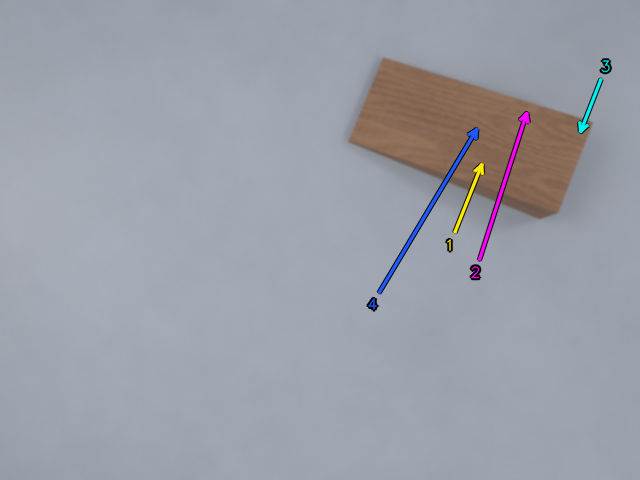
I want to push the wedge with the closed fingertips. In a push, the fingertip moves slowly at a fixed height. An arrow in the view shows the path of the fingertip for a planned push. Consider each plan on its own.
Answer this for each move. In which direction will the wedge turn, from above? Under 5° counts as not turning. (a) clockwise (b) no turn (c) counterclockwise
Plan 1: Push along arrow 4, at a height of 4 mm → a
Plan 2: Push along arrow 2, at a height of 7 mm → c
